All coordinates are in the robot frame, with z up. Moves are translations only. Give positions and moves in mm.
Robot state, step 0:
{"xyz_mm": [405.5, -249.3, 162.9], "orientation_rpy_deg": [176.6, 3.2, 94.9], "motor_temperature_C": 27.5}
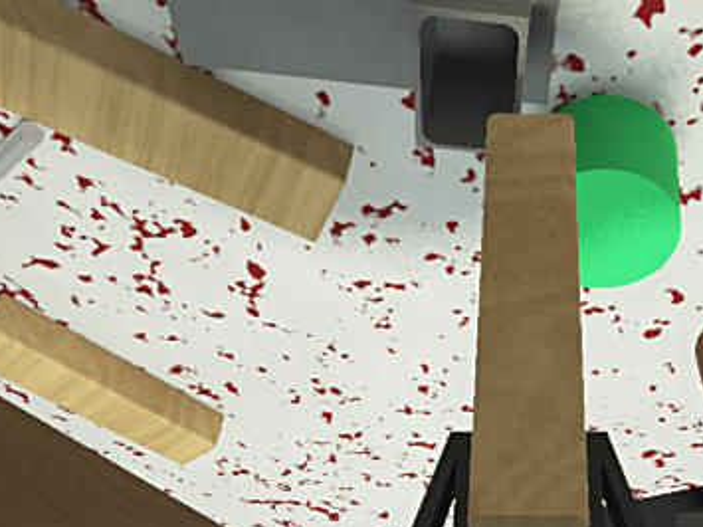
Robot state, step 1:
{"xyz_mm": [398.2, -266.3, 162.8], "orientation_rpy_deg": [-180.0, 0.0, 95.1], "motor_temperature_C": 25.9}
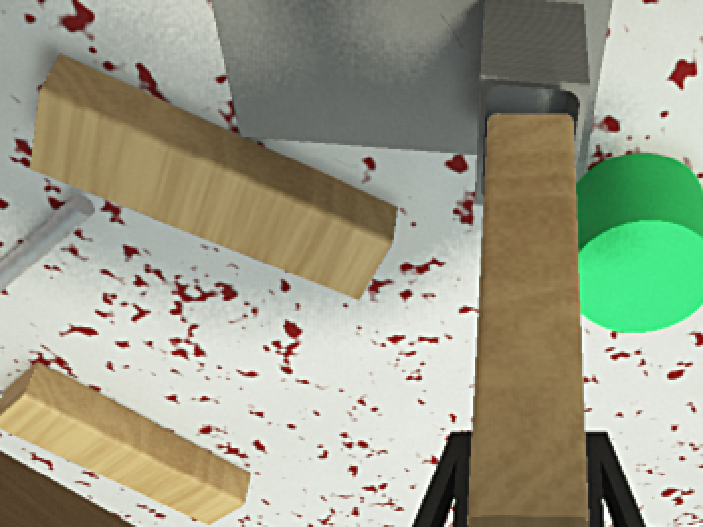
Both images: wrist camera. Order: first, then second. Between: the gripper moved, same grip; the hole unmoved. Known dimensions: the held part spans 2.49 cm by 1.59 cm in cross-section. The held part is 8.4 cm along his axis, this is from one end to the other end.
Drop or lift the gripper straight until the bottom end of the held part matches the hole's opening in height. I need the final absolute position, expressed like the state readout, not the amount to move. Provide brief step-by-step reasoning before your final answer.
Now at [398.2, -266.3, 162.8]
Move by [0.0, 0.0, -13.7]
x: 398.2 + 0.0 = 398.2
y: -266.3 + 0.0 = -266.3
z: 162.8 - 13.7 = 149.1
So: [398.2, -266.3, 149.1]
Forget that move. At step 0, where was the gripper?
[405.5, -249.3, 162.9]
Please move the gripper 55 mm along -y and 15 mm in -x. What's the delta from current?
[-15.0, -55.0, 0.0]
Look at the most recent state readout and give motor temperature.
25.9 C
